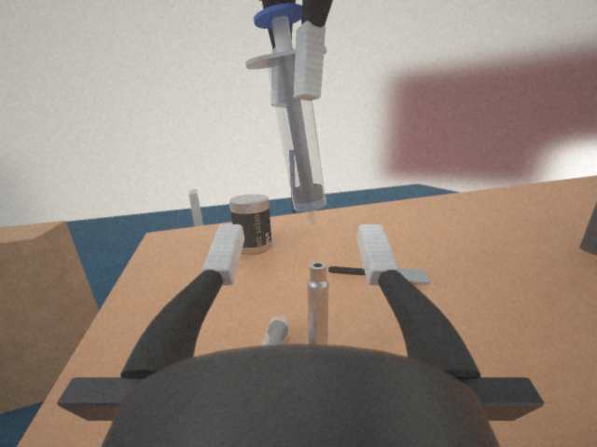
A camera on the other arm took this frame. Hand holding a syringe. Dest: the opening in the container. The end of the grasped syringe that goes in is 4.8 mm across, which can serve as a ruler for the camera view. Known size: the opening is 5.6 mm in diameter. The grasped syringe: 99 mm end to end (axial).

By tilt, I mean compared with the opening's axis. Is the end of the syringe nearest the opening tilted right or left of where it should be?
right
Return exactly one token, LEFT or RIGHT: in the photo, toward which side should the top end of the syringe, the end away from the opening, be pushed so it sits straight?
RIGHT
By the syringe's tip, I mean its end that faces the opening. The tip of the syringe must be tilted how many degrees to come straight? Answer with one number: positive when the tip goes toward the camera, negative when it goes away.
+5°
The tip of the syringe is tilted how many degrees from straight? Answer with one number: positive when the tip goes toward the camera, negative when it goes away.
-5°
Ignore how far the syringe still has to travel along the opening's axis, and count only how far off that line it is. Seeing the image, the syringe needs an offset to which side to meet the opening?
The right
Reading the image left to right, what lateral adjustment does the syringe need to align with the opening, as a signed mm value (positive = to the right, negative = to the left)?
+2.7 mm
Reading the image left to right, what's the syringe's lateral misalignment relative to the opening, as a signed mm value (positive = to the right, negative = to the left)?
-2.7 mm
